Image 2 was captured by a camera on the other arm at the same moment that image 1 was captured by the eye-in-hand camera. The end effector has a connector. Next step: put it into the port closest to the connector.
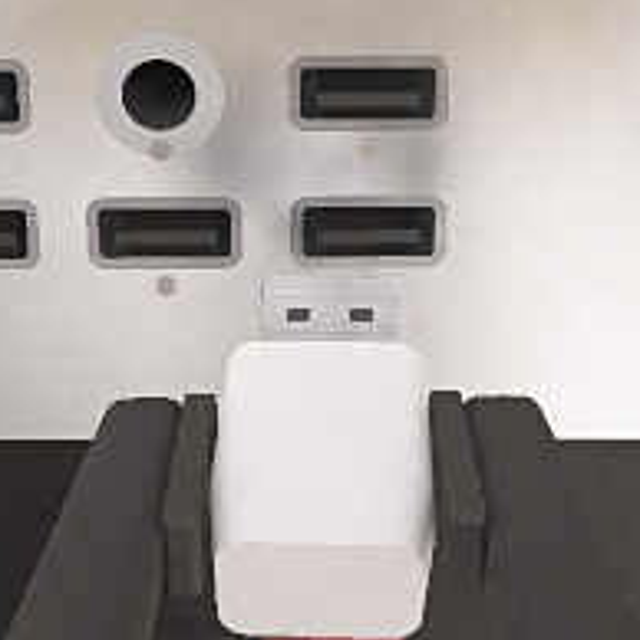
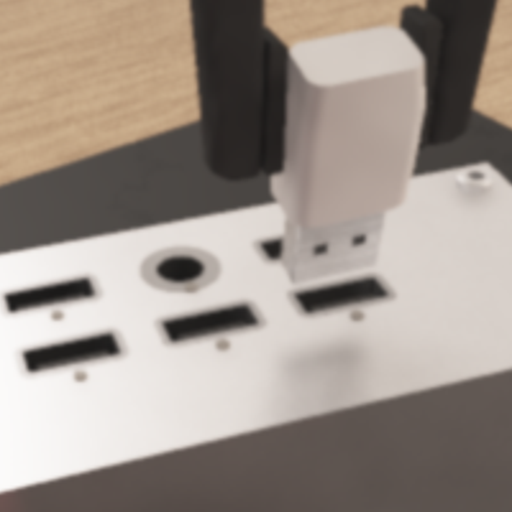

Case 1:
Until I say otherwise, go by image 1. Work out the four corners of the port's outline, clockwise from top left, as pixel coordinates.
(301, 207), (435, 206), (434, 256), (302, 257)
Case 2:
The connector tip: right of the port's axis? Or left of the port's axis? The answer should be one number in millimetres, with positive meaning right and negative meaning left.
-3.7
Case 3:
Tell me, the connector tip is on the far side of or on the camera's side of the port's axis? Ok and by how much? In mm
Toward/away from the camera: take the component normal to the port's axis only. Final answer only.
far side, 2.6 mm
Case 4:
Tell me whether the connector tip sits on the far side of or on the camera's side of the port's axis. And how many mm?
far side, 2.6 mm
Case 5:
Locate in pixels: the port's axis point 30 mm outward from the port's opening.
(385, 401)
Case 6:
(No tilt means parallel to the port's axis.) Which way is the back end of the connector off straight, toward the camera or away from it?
Away from the camera, by 10°.
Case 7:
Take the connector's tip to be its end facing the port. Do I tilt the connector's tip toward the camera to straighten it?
No.
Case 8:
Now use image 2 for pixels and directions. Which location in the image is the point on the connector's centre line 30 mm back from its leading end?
(354, 70)
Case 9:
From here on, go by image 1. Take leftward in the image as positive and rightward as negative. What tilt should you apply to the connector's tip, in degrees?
3°
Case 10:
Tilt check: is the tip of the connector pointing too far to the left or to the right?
right
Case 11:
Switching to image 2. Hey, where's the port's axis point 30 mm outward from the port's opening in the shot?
(358, 94)
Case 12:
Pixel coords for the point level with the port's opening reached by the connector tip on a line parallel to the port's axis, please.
(325, 311)
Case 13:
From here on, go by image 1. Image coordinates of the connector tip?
(331, 295)
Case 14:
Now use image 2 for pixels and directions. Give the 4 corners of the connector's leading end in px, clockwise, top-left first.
(280, 263), (363, 244), (377, 266), (292, 286)
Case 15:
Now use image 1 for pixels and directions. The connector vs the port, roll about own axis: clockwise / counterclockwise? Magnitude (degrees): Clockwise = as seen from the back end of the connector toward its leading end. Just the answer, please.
0°
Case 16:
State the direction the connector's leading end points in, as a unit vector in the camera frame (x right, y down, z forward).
[0.05, -0.39, 0.92]
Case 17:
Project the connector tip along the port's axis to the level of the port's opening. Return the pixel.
(330, 259)
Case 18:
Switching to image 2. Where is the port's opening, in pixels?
(341, 295)
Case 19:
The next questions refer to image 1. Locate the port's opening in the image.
(368, 231)
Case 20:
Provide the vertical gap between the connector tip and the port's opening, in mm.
7.7 mm
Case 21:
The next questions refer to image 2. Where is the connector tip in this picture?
(328, 265)
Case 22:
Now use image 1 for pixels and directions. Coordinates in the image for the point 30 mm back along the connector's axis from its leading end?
(319, 567)
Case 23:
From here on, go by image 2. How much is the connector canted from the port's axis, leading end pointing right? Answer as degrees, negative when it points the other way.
-2
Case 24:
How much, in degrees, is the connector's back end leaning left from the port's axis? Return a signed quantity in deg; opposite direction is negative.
-2
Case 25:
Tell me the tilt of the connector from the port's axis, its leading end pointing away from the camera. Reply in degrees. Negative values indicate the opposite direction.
+10
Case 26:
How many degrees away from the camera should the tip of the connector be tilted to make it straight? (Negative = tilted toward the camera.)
-10°
